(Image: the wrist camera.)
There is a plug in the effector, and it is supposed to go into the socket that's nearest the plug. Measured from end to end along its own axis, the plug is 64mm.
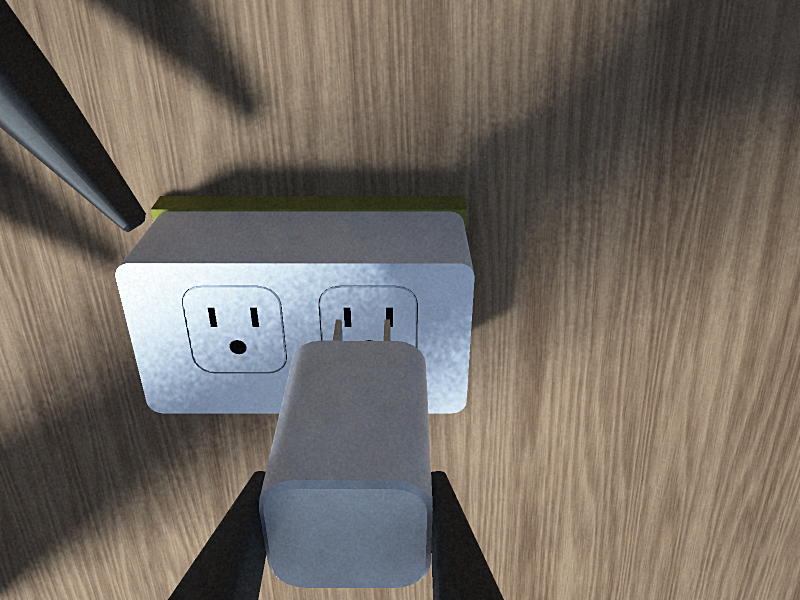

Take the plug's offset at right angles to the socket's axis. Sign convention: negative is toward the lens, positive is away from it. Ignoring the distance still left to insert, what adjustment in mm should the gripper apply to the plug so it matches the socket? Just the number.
11
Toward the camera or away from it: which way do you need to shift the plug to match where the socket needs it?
Away
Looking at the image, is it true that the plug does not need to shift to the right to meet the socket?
No
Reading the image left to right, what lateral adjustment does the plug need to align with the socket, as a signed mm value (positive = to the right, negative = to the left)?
+1 mm
